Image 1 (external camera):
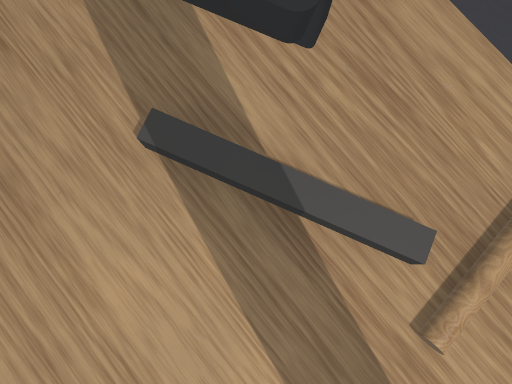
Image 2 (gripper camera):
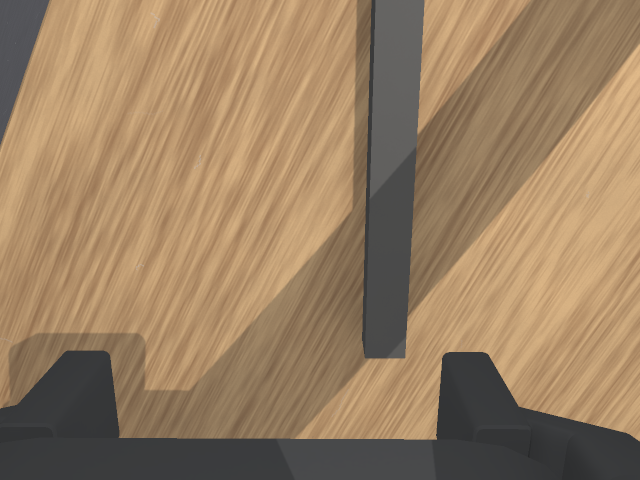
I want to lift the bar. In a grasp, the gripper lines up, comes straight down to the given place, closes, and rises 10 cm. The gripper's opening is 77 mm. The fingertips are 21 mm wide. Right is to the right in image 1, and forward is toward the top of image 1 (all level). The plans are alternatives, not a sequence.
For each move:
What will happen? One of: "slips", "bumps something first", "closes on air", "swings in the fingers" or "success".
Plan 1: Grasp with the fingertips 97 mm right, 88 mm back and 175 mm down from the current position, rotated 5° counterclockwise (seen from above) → bumps something first
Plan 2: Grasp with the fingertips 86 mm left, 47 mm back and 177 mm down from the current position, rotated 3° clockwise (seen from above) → bumps something first
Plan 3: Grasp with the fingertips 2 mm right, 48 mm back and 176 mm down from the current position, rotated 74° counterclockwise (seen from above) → bumps something first
